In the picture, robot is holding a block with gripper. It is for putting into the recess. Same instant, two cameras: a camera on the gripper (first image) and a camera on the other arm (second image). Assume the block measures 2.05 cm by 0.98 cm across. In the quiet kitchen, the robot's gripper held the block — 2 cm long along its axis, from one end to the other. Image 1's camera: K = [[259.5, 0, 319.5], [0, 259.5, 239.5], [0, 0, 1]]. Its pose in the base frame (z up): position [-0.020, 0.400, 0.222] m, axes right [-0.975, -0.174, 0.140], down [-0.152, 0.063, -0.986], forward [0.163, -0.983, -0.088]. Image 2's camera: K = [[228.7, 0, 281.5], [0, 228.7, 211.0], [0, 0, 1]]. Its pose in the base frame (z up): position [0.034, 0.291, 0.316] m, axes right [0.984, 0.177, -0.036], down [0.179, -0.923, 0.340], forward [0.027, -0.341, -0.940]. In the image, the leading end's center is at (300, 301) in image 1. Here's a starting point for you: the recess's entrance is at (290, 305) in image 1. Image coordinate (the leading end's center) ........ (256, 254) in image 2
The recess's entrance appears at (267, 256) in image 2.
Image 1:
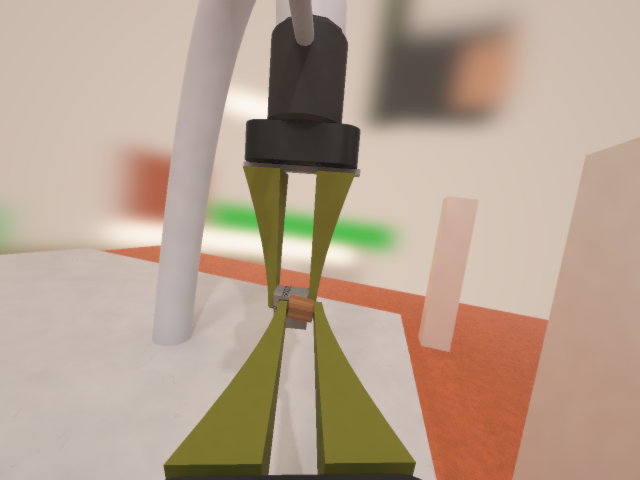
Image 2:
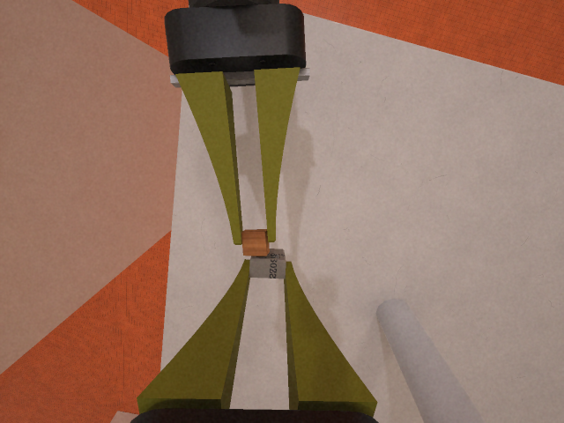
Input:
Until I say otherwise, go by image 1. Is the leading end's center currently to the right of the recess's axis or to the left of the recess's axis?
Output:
right
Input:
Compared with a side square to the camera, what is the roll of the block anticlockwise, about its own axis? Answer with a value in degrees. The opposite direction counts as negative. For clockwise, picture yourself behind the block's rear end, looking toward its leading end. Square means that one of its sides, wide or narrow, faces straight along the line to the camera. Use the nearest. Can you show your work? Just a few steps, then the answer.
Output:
Across its leading end, its midline runs from (289, 298) to (311, 304)
Square to the camera, that would run from (289, 301) to (312, 301)
So it's rolled about 14° clockwise
=> -14
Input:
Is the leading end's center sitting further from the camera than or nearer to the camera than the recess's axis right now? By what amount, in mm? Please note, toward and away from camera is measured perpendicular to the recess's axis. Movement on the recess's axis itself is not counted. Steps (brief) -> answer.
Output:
Image 1: leading end at (300, 301), recess at (290, 305)
Image 2: leading end at (256, 254), recess at (267, 256)
Let g be the gap along the axis, d the offset away from image 1's camera, and s the offset to the right in image 1
s ≈ 7.5 mm
In image 1 it looks -5.9 mm out along the axis: 0.55 g + 0.83 d - 0.02 s = -5.9
In image 2 it looks 1.2 mm out along the axis: 0.95 g + 0.31 d + 0.08 s = 1.2
Solving: g = 3.7 mm, d = -9.4 mm
=> 9.4 mm nearer
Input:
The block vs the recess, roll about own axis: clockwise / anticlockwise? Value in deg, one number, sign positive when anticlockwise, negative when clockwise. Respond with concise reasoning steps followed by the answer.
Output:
Across its leading end, its midline runs from (289, 298) to (311, 304)
Matched to the recess, that would run from (289, 301) to (312, 301)
So it's rolled about 14° clockwise
=> -14
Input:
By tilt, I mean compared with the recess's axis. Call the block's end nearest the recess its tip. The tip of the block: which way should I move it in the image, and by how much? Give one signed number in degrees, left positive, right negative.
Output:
-7°
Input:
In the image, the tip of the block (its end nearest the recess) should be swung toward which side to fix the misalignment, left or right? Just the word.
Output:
right
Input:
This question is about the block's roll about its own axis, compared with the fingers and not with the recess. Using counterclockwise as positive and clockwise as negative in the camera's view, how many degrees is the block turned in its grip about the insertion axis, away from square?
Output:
-14°
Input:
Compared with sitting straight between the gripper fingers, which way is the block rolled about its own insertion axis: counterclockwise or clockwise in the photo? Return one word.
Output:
clockwise
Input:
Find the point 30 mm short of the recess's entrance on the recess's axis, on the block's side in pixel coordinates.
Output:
(283, 326)
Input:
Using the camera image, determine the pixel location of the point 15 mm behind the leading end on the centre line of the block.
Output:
(300, 311)
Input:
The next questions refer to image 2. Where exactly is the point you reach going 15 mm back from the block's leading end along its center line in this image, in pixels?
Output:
(255, 236)
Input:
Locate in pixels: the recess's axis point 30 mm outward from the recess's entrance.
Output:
(269, 222)
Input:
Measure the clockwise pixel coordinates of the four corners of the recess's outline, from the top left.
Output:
(256, 253), (279, 254), (280, 258), (255, 257)
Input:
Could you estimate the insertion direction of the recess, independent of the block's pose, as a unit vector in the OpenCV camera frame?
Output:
[-0.06, 0.99, 0.12]
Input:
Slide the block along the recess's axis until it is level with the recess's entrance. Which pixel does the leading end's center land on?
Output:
(256, 258)
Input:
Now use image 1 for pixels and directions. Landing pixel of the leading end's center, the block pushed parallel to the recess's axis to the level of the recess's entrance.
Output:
(301, 299)
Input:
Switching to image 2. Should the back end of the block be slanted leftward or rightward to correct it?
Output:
It should be slanted rightward.
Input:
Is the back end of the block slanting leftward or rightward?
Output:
It slants leftward.
